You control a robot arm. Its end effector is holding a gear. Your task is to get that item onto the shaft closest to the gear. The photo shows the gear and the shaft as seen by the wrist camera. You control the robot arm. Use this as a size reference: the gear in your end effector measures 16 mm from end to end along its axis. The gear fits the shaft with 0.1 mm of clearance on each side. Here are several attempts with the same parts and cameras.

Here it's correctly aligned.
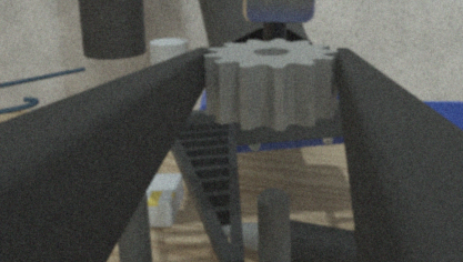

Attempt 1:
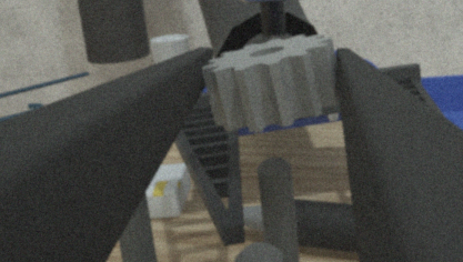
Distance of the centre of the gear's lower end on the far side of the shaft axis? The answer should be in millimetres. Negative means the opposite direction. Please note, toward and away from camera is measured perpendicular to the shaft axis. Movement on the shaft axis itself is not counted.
3.9

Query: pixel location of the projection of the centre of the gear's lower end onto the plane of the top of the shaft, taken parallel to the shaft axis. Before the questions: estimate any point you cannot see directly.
[283, 154]

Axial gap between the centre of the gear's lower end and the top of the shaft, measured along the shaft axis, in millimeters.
14.1 mm

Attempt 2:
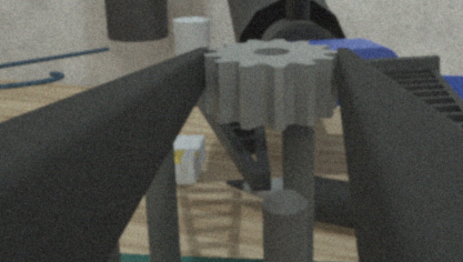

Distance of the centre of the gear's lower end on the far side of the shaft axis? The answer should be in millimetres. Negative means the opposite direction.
-4.0

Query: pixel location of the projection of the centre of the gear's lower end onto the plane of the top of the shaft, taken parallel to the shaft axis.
[272, 131]

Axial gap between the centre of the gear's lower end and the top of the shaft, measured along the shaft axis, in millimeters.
6.9 mm

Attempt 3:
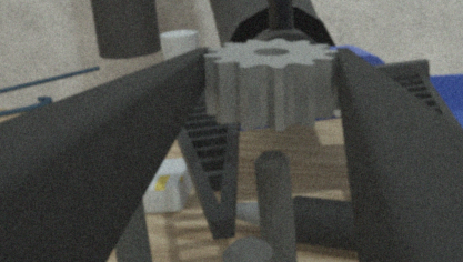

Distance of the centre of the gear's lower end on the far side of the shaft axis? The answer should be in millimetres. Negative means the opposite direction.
8.1

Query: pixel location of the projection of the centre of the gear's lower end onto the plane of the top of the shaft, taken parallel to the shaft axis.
[275, 142]

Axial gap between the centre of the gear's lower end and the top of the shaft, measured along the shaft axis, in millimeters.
10.2 mm

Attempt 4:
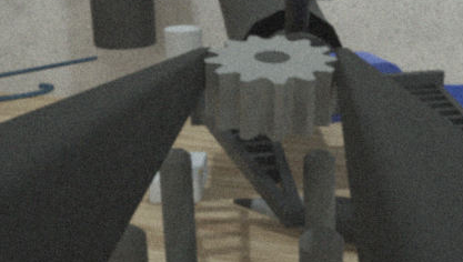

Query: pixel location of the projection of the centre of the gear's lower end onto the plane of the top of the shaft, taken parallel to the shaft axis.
[271, 153]

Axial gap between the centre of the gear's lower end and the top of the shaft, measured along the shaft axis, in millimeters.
13.0 mm

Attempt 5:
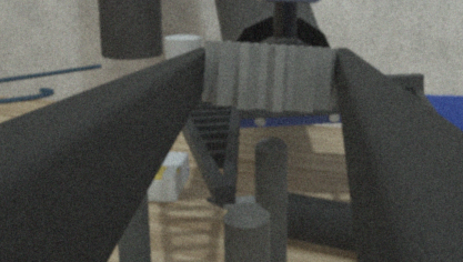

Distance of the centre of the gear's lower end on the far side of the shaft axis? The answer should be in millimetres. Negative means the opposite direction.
-4.4

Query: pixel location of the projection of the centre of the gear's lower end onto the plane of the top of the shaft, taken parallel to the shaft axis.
[269, 146]

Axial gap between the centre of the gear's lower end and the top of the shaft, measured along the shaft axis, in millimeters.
12.2 mm

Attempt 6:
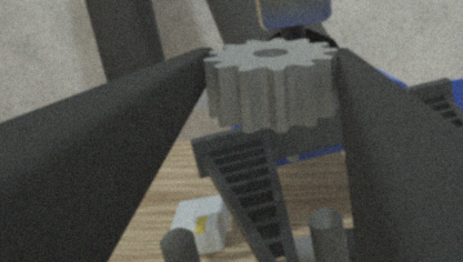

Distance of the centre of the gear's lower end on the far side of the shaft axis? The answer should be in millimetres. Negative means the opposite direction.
10.5

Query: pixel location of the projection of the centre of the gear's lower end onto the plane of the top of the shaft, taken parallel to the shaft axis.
[291, 200]

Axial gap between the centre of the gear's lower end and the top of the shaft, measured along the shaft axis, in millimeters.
28.4 mm
